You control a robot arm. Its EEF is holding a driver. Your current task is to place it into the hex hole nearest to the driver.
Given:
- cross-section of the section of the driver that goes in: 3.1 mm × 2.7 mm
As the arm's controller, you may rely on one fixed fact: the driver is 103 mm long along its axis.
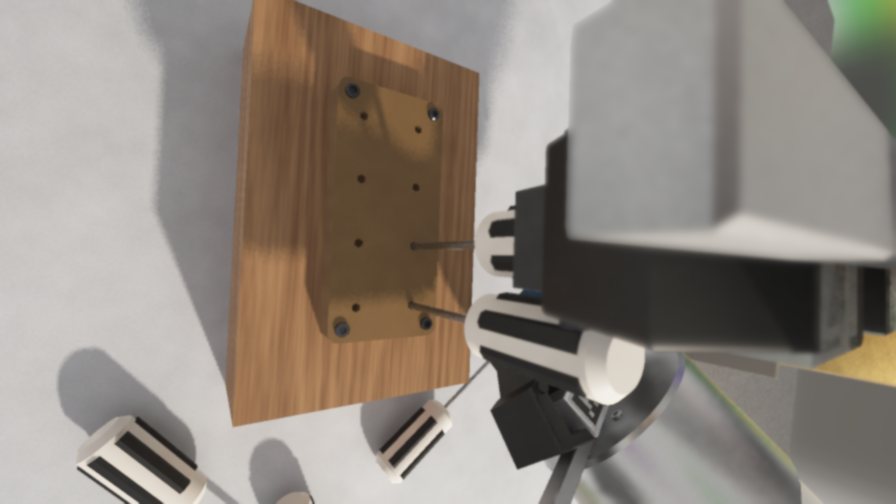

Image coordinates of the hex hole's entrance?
x=413, y=246

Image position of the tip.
x=413, y=246

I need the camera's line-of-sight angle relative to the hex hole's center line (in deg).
29°

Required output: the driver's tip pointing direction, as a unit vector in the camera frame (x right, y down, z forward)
[-0.55, 0.01, 0.84]

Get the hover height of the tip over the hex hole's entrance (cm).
0.0 cm

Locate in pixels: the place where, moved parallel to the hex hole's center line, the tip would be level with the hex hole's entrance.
x=413, y=246

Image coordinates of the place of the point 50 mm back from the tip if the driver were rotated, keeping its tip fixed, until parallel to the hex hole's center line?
x=485, y=244

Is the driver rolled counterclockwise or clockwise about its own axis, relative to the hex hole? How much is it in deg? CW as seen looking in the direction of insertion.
Can't tell exactly from this view: somewhere between 12° clockwise and 27° counterclockwise. A closer look or another angle would help.

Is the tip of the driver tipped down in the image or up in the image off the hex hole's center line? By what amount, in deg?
0°

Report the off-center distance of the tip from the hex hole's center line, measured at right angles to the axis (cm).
0.0 cm
